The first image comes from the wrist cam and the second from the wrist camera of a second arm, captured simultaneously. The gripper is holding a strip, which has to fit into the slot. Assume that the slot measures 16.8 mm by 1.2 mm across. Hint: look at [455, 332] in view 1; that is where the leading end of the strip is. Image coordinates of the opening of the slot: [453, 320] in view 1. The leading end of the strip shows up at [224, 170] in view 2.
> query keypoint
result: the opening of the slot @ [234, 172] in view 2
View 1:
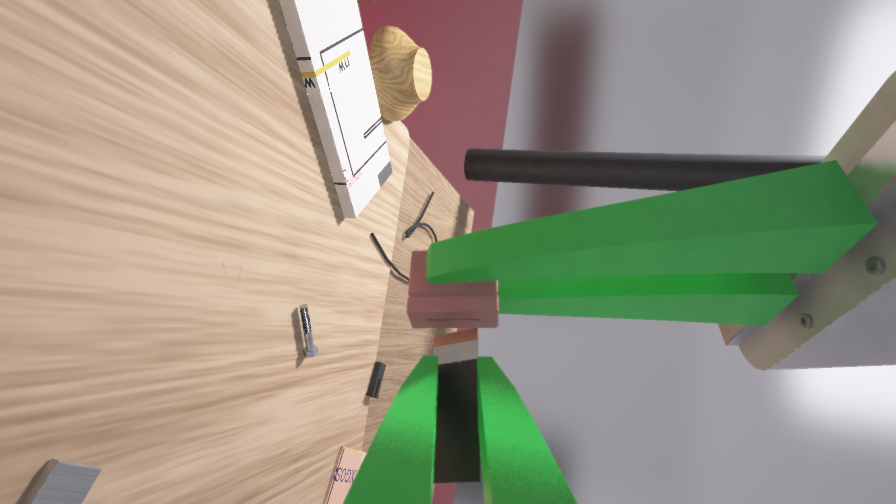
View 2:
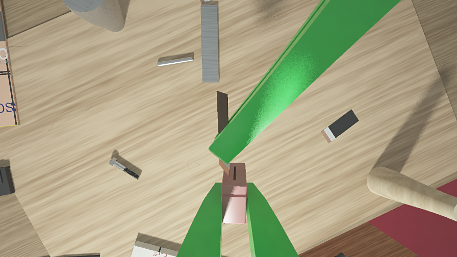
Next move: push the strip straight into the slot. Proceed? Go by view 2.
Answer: No. Twist the strip 23.7° clockwise, as seen from its tail end. Shift the strip 5.8 mm to the right. Then push it straight in.
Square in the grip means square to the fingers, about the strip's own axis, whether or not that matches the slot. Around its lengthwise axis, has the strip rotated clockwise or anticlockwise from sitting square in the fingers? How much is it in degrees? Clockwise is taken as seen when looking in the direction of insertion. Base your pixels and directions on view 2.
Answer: 29.0° anticlockwise
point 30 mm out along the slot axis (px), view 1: [450, 418]
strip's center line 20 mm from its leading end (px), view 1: [454, 394]
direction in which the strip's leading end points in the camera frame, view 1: [0.02, -0.85, 0.53]
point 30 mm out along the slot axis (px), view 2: [235, 121]
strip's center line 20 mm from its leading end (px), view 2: [223, 136]
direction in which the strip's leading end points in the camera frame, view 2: [0.02, 0.96, 0.28]
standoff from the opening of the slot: 1.5 mm
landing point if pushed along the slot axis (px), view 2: [224, 172]
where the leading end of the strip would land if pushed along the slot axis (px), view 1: [455, 327]
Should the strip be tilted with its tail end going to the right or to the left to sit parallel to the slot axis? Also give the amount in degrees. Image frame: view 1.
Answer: 0.6° left
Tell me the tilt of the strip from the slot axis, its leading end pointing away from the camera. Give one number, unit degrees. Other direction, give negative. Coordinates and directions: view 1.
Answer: -1.4
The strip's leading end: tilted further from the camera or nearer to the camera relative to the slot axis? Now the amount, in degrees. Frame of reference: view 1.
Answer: 1.4° nearer
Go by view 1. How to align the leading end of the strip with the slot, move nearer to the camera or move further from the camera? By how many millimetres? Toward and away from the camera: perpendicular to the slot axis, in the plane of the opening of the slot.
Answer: 5.7 mm nearer
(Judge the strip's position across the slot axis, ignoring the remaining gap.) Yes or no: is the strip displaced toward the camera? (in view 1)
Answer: No
